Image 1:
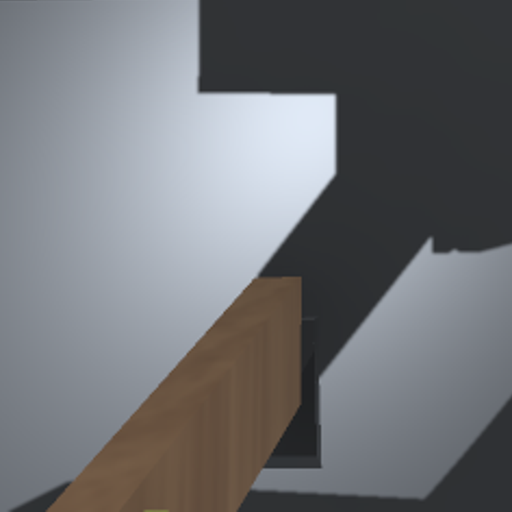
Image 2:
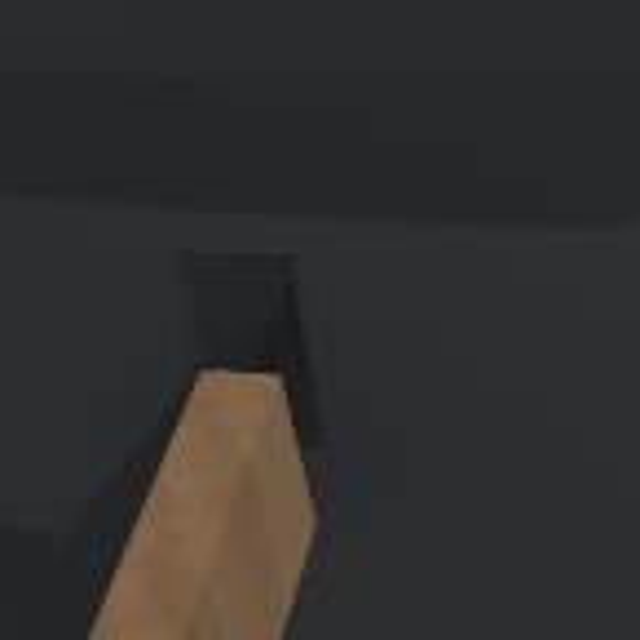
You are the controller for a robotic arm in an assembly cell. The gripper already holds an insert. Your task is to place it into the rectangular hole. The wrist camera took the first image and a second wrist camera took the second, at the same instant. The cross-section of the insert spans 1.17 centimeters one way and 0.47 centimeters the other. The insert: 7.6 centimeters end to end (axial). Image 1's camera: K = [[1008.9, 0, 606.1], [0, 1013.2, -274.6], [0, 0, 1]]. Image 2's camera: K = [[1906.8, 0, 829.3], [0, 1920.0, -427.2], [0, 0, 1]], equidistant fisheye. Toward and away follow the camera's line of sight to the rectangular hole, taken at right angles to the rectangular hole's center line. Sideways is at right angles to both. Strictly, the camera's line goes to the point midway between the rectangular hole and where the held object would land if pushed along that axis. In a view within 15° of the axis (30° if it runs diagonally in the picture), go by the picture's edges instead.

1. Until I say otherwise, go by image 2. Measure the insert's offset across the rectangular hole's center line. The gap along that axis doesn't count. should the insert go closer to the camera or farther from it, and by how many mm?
closer to the camera, 5.0 mm
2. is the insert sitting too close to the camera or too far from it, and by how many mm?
too far from the camera, 5.0 mm
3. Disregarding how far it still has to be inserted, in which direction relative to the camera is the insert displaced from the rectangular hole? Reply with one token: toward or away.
away
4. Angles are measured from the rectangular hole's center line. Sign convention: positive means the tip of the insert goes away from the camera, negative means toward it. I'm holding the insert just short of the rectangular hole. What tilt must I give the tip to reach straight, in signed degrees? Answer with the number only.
7
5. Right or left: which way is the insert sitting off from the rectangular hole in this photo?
right
